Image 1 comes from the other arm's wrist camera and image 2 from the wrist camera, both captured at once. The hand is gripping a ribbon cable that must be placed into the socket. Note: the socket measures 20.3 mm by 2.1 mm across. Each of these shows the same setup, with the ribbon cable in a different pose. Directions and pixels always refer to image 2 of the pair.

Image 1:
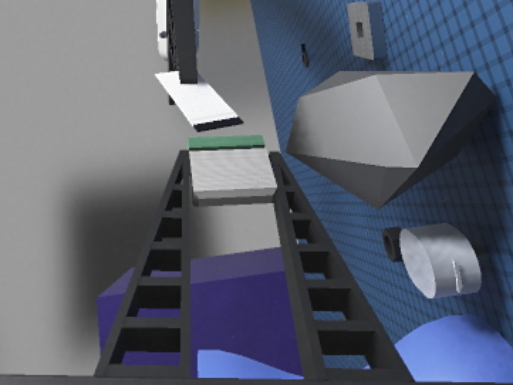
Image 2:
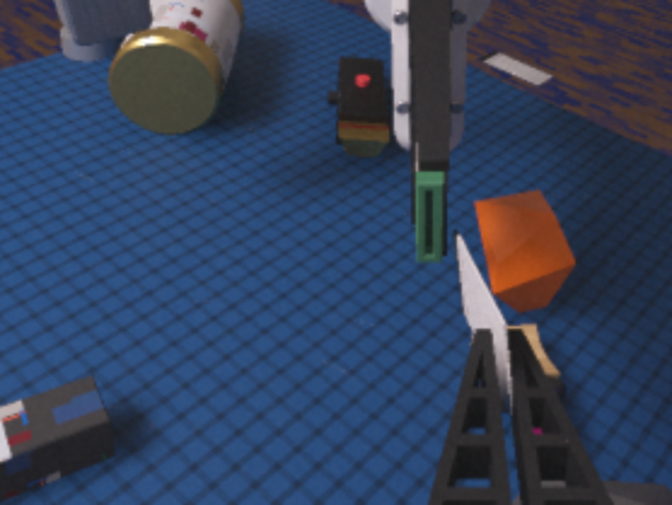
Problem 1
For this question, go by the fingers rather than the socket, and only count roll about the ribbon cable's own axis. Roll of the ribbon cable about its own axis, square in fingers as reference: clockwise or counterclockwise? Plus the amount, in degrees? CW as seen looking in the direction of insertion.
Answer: 6.0° counterclockwise
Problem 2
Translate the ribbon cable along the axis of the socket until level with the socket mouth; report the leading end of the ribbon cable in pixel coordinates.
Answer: [456, 227]

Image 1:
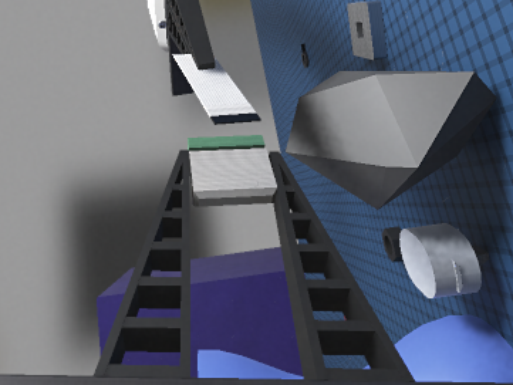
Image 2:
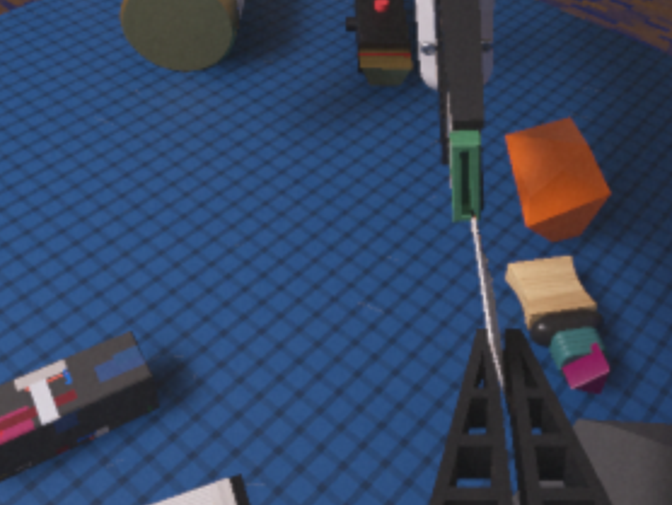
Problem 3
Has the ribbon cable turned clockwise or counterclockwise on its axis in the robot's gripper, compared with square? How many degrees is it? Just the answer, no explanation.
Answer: 13.8° counterclockwise
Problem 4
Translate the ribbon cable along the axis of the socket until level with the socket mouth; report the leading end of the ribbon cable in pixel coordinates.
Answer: [477, 206]

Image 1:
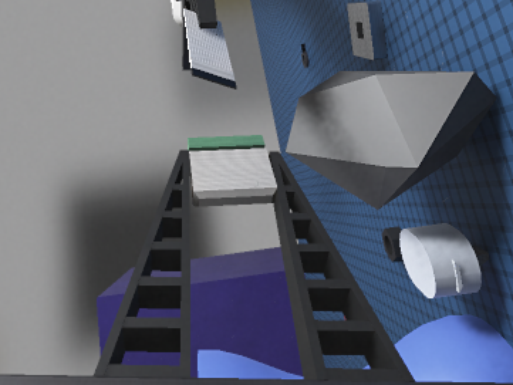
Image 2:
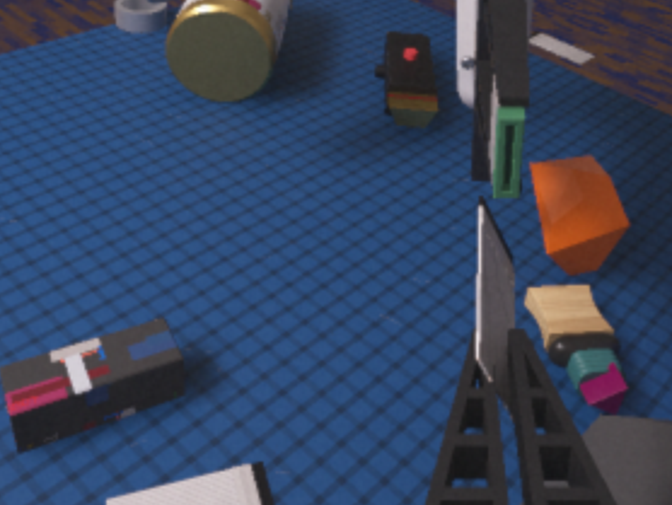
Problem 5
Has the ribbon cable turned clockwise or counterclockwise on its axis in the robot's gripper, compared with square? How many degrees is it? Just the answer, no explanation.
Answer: 24.3° counterclockwise
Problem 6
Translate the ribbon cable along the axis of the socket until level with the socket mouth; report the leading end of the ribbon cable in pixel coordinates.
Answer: [490, 159]

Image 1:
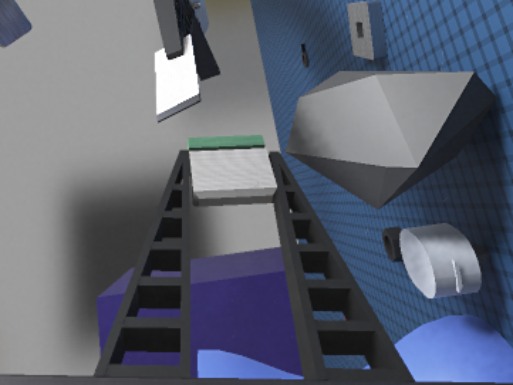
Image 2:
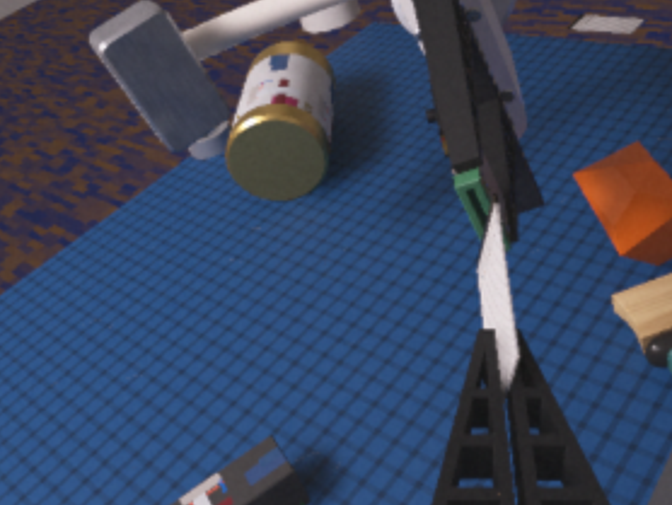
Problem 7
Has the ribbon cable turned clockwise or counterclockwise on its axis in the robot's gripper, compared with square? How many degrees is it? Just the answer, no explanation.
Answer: 9.2° clockwise
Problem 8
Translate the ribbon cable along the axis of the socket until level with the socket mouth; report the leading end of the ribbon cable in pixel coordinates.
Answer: [480, 172]
